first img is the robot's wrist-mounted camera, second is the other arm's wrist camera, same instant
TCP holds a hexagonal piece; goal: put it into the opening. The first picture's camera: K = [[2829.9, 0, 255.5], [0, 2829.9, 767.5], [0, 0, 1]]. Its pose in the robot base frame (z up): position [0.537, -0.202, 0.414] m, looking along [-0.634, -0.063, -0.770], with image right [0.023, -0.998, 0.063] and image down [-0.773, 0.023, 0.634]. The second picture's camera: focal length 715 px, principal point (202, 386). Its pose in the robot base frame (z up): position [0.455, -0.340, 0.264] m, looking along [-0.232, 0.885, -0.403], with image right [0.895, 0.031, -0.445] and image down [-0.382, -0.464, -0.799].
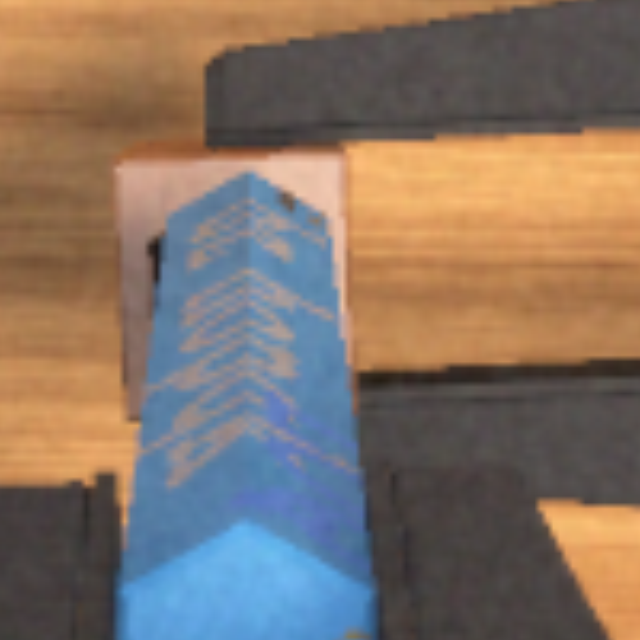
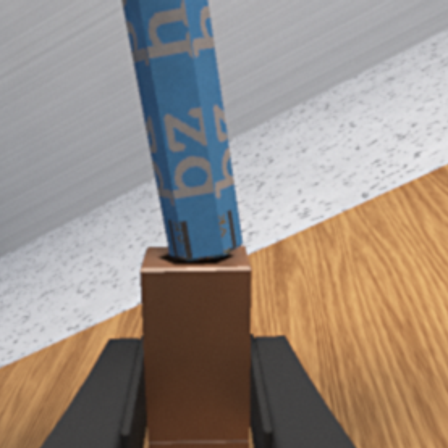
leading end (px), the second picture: (206, 251)

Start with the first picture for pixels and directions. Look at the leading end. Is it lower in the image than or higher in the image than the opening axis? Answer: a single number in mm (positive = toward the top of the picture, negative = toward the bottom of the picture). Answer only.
+2.0

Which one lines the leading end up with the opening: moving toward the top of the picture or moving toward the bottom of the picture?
down
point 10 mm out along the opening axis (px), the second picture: (194, 200)
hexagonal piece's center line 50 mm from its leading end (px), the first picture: (247, 453)
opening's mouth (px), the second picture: (195, 256)
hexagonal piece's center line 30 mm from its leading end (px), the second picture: (176, 72)
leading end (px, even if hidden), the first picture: (247, 260)
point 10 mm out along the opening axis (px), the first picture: (234, 298)
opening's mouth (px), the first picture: (234, 287)

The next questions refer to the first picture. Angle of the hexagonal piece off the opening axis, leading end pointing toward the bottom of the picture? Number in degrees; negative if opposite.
-9

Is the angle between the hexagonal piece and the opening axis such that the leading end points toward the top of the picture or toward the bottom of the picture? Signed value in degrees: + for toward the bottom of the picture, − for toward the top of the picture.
-9
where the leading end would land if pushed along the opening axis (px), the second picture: (206, 257)

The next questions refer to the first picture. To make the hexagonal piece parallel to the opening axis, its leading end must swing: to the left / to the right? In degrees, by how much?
0°
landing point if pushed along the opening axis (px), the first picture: (247, 259)
